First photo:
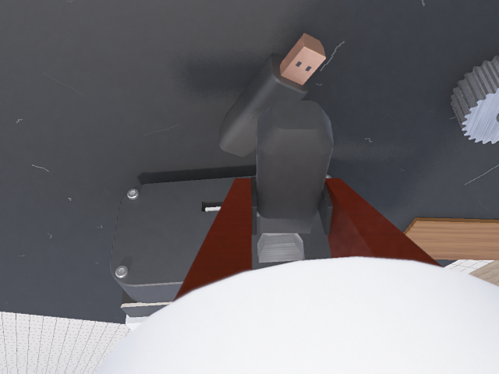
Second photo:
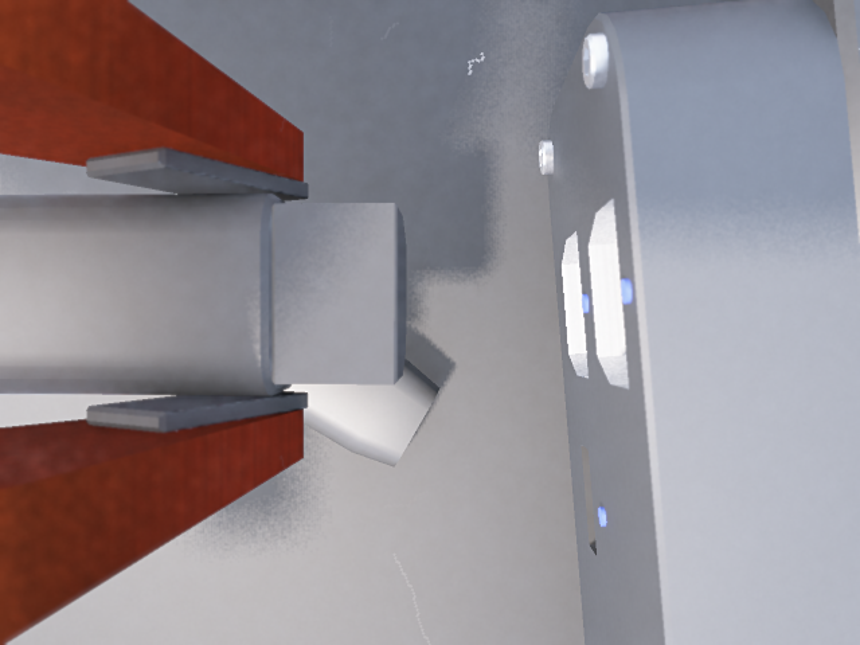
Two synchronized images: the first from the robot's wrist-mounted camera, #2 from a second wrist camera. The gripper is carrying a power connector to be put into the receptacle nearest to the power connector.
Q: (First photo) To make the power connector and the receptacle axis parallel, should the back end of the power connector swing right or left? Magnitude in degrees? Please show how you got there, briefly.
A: Tip at (284, 217)
30 mm back along its center line: (291, 159)
If it were straight, that would be at (282, 160)
The difference has a component of 8.6 px right
At about 3.72 px/mm, that's 8.6 / 3.72 = 2.3 mm
Its back end leans asin(2.3 / 30) = 4° that way, so its tip points left
Answer: left, 4°
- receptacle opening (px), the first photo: (280, 245)
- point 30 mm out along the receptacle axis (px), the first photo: (278, 200)
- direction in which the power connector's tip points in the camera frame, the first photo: [0.00, 0.58, 0.82]
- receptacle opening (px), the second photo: (605, 297)
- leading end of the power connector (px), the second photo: (402, 295)
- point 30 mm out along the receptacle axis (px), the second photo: (292, 321)
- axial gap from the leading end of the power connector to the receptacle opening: 19.3 mm
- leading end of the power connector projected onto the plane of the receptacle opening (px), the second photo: (604, 280)
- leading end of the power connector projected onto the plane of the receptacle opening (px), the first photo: (284, 244)
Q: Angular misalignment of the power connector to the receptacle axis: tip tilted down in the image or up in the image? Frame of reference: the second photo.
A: down
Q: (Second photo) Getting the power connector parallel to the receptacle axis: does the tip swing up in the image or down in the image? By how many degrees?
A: up, 4°
